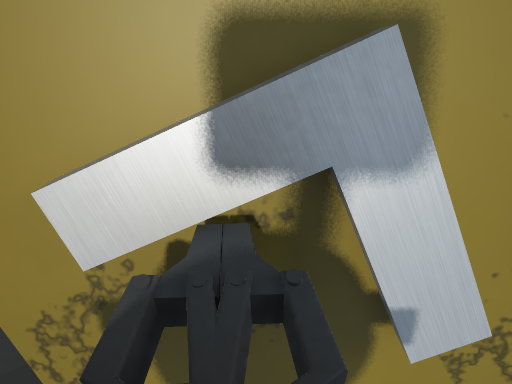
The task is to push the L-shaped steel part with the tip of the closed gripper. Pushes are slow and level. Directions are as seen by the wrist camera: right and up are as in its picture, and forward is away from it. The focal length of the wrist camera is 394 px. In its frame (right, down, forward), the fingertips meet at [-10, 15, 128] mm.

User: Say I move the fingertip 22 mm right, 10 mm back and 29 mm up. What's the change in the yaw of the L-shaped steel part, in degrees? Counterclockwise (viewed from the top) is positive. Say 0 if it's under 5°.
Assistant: -19
